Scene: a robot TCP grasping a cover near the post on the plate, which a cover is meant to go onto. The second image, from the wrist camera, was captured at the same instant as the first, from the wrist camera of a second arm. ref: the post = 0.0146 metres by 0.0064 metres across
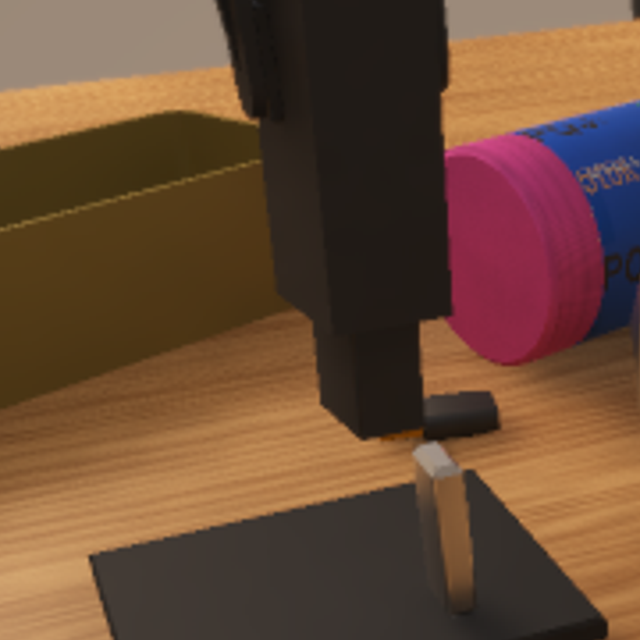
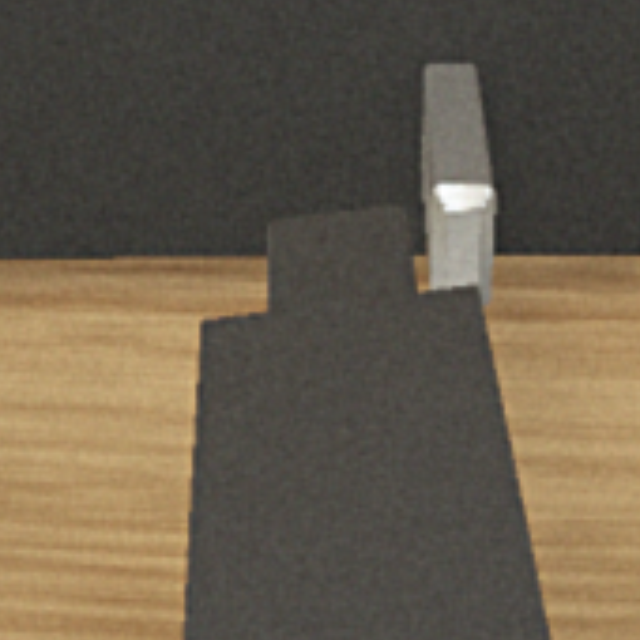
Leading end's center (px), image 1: (372,416)
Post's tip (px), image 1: (436,454)
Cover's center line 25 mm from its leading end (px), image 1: (361,287)
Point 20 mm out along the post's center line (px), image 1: (425,358)
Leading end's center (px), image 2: (349,306)
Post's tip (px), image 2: (462,256)
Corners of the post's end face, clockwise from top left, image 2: (444,204), (483,204), (480,306), (442,306)
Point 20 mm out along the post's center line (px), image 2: (473,366)
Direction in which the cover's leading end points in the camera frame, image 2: [-0.06, -0.53, 0.85]
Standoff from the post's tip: 10 mm
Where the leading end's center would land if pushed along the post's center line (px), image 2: (350,252)
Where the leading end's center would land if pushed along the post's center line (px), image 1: (378,465)

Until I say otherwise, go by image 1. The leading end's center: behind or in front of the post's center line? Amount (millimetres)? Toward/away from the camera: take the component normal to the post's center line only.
2 mm in front

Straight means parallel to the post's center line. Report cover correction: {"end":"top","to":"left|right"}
{"end":"top","to":"left"}

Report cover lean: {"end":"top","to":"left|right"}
{"end":"top","to":"right"}

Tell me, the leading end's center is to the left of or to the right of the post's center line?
Left

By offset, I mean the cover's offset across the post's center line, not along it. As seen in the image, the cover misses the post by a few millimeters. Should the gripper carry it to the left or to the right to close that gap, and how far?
To the right, 11 mm

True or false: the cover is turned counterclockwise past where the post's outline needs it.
True

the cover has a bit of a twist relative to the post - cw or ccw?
ccw

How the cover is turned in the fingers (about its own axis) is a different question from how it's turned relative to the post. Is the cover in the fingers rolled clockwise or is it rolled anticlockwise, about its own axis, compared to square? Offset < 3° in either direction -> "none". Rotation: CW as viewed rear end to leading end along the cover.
Anticlockwise

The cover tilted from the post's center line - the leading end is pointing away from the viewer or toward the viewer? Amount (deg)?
1° toward

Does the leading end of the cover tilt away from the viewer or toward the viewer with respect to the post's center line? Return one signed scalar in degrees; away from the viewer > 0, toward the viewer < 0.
-1
